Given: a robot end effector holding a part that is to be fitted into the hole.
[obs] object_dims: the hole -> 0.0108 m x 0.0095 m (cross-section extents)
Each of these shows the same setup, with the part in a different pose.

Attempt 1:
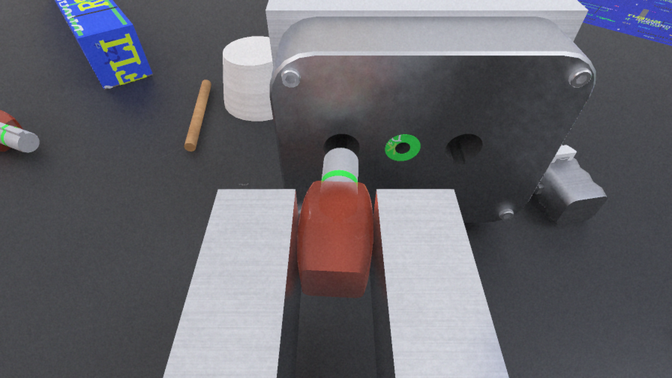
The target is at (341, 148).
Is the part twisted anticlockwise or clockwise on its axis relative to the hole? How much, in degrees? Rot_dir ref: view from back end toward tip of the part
0°
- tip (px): (341, 160)
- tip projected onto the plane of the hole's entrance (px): (340, 140)

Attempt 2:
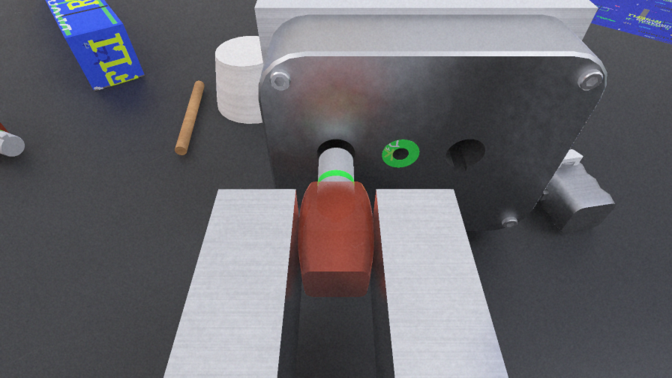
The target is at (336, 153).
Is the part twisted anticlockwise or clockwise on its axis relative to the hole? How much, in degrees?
0°
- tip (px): (336, 160)
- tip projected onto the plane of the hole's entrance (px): (336, 153)

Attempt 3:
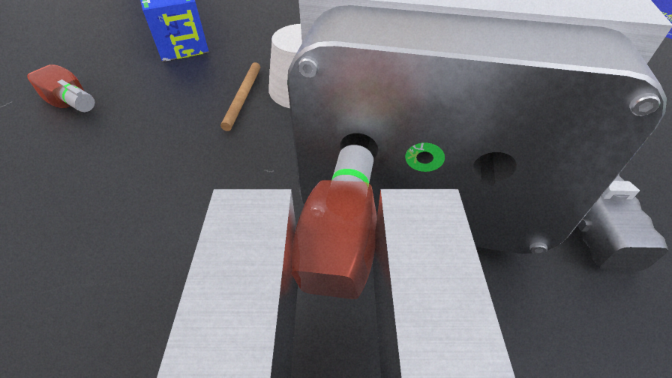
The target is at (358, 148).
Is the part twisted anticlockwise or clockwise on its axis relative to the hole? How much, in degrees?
anticlockwise, 10°
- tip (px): (356, 157)
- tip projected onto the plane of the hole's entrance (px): (358, 148)

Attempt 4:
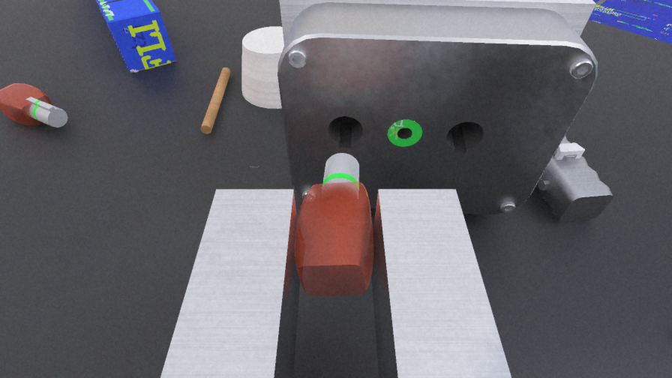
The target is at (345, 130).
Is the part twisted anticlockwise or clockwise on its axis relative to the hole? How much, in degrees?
anticlockwise, 9°
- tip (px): (342, 165)
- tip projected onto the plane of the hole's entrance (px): (345, 130)

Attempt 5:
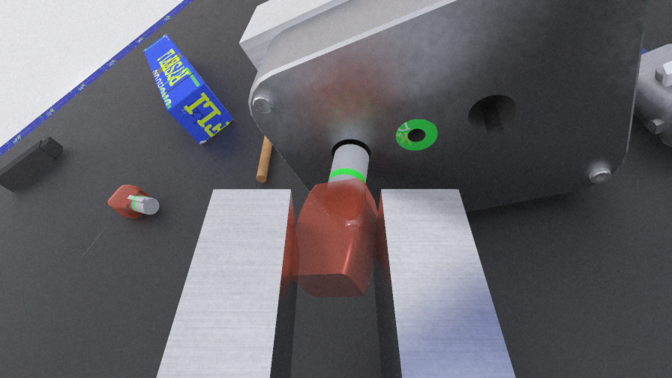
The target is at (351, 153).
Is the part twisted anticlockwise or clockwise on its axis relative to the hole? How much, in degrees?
clockwise, 2°
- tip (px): (352, 156)
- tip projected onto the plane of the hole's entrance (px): (352, 154)

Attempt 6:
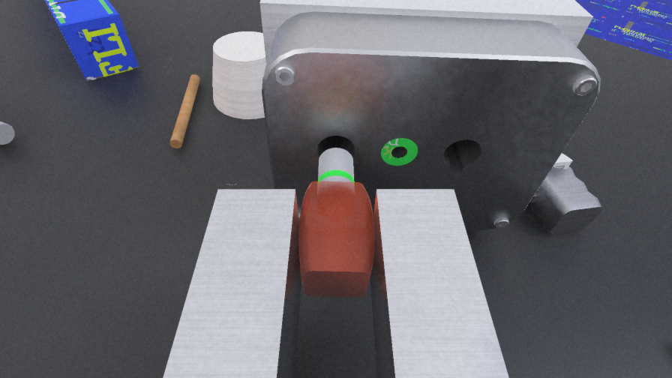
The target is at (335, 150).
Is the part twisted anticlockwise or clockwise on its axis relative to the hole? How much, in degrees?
0°
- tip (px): (336, 160)
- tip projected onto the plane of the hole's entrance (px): (335, 149)

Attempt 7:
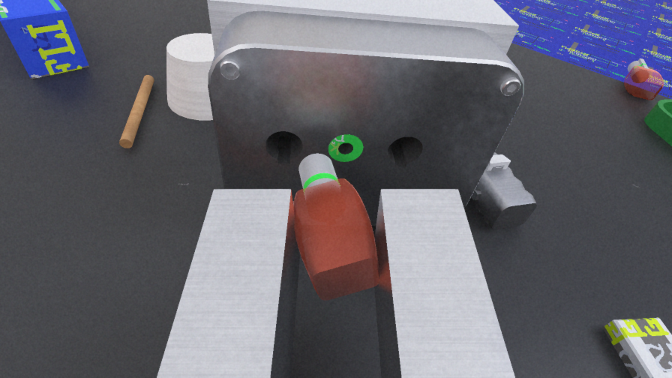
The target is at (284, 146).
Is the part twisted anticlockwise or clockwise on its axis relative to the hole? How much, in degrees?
anticlockwise, 16°
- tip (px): (315, 166)
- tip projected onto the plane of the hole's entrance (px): (314, 147)

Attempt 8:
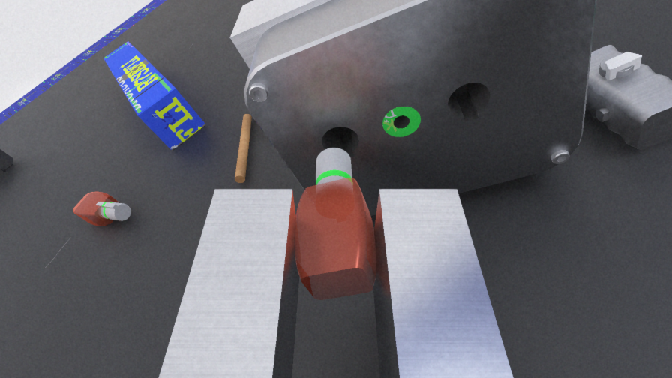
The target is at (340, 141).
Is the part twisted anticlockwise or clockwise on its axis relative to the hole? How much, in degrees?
clockwise, 5°
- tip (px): (333, 160)
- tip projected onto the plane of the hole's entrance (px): (333, 142)
